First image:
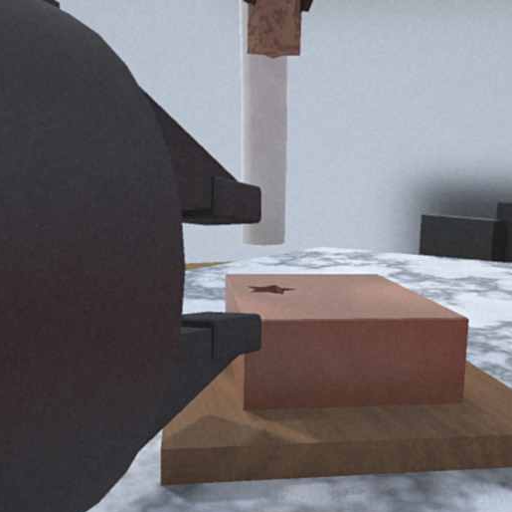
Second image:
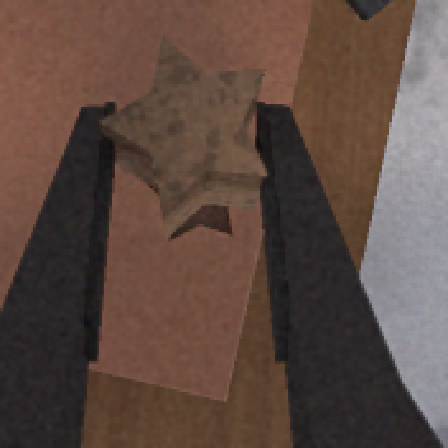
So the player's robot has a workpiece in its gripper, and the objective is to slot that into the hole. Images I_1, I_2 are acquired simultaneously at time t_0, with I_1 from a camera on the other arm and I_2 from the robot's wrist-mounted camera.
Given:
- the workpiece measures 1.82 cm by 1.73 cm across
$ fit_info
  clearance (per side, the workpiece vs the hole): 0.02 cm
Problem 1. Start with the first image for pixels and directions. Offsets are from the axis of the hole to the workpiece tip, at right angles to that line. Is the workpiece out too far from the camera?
Yes
